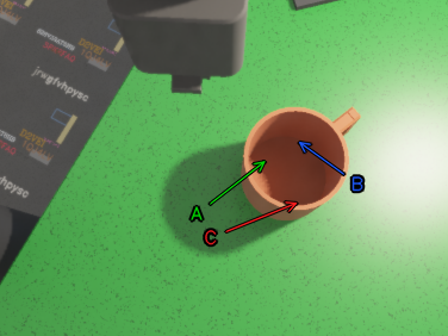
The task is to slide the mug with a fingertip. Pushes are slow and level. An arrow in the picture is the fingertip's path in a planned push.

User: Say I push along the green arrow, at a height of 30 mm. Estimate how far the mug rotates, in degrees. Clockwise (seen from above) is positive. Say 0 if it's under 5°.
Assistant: 19
